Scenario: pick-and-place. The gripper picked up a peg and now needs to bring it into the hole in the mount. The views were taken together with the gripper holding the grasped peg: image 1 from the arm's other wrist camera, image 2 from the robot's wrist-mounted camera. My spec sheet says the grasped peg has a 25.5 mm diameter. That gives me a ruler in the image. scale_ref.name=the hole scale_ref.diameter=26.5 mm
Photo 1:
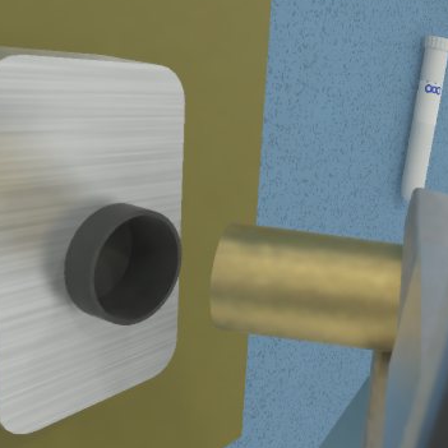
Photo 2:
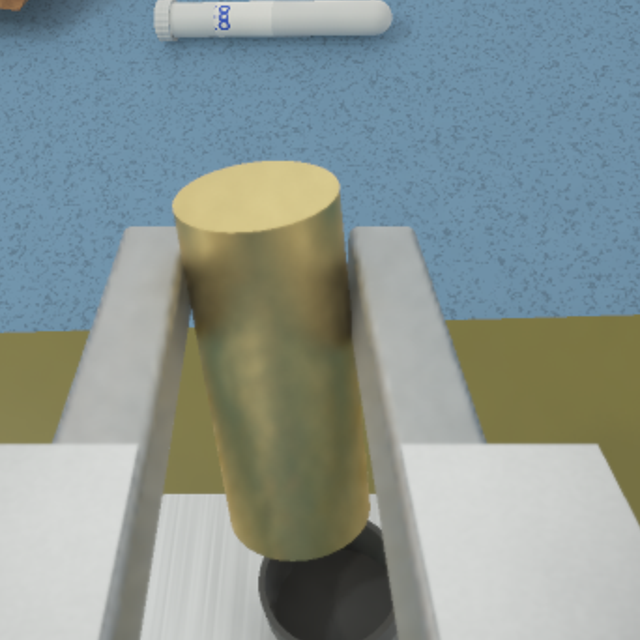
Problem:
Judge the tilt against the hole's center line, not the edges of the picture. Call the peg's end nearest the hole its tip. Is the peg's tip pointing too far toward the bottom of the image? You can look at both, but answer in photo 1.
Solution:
Yes
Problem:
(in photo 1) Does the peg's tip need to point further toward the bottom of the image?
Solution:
No
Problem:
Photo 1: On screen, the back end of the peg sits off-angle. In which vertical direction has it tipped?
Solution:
Up
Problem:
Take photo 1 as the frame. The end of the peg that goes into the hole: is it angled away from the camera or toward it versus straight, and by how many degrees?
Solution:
Toward the camera, 20°
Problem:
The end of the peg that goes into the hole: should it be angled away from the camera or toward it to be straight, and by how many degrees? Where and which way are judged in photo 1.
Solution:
Away from the camera, 20°
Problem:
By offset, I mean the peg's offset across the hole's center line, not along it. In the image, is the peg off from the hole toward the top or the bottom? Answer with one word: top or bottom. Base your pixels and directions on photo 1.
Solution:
top
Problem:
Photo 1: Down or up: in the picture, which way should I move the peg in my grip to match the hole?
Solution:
down
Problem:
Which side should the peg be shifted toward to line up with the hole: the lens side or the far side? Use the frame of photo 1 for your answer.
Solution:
the lens side
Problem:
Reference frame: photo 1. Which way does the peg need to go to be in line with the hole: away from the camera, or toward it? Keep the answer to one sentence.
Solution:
It needs to go toward the camera.
